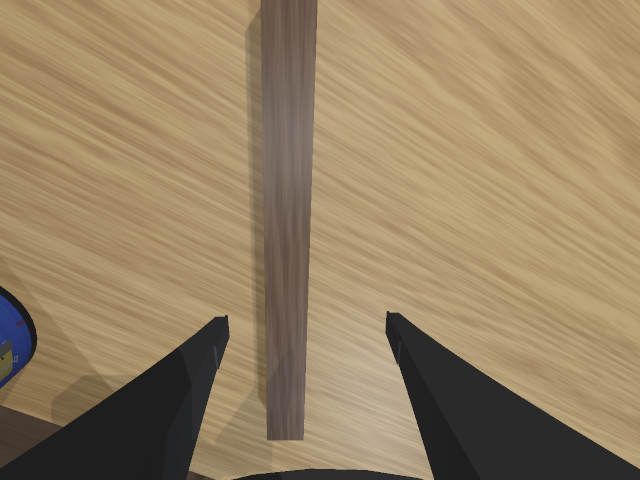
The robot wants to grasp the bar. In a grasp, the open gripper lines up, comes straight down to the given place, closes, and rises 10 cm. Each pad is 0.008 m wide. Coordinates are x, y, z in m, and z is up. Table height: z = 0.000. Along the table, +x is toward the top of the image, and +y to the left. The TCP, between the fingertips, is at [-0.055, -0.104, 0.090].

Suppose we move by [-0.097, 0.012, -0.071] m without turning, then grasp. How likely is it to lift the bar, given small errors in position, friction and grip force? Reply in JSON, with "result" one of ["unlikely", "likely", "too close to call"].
{"result": "too close to call"}

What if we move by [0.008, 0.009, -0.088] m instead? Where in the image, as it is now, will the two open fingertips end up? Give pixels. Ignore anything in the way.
[242, 221] and [335, 220]

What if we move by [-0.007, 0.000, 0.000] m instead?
[230, 344] and [384, 340]

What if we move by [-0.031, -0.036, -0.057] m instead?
[327, 312] and [427, 310]

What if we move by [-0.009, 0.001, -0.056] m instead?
[251, 276] and [357, 274]
